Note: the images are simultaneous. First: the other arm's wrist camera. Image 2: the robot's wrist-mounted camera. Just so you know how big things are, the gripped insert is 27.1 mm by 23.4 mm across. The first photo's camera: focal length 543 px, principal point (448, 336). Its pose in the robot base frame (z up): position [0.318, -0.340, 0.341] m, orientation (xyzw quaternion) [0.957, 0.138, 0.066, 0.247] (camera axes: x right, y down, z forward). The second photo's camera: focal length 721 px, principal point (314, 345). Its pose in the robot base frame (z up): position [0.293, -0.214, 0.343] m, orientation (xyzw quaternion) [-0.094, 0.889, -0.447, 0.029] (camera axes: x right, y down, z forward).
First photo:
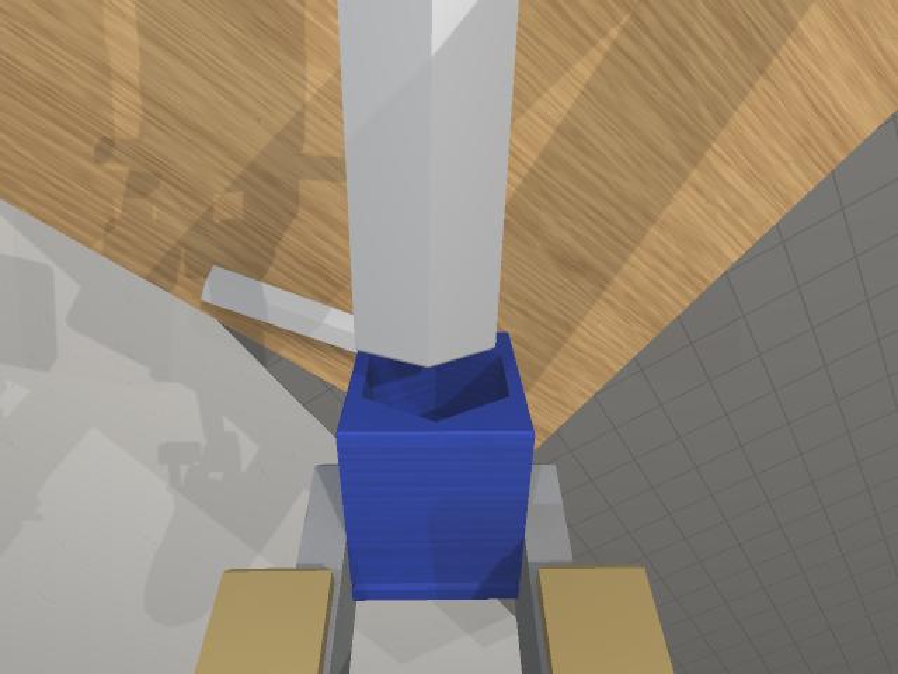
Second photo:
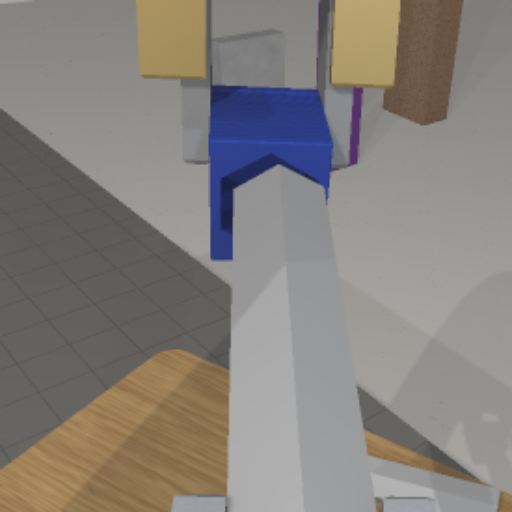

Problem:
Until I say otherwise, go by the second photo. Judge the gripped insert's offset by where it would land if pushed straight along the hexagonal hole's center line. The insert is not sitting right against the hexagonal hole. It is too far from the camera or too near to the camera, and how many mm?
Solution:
Too near to the camera, by 4.6 mm.
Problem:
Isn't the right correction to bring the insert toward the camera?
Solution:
No
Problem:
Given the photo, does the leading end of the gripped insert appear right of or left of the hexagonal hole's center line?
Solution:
right
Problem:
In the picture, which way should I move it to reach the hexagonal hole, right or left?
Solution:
left
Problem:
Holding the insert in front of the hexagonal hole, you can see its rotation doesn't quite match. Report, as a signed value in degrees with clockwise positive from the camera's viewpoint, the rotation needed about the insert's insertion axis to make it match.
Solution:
+4 degrees
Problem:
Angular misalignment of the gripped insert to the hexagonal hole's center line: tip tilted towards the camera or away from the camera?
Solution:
towards
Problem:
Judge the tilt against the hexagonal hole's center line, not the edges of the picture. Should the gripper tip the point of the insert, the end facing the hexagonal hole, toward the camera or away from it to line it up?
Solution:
Away from it
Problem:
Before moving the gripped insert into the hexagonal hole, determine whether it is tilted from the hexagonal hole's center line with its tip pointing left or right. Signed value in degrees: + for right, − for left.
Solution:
1
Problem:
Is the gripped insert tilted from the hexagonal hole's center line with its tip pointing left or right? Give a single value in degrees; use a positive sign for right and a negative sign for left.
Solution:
1
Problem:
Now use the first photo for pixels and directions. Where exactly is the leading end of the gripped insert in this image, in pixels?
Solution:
(424, 335)
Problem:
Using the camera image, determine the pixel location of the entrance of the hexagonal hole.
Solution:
(435, 374)
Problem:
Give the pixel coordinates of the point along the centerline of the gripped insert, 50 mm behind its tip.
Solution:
(426, 10)
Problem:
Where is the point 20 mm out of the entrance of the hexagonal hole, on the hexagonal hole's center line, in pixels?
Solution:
(435, 278)
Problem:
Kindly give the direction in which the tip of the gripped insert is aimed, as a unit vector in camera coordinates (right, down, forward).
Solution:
[-0.03, 0.91, 0.41]
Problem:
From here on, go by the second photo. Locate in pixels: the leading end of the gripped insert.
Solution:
(279, 209)
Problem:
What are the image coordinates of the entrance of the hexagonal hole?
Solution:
(269, 205)
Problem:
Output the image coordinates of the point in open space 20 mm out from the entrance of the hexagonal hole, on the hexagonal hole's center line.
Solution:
(272, 242)
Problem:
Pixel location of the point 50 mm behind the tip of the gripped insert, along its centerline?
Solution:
(287, 332)
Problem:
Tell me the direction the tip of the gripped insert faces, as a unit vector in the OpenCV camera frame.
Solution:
[-0.07, -0.67, 0.74]
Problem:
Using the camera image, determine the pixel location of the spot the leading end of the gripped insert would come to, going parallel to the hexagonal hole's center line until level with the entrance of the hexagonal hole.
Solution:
(277, 189)
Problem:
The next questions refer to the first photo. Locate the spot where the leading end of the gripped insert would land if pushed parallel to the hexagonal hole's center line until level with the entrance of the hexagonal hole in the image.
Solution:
(424, 387)
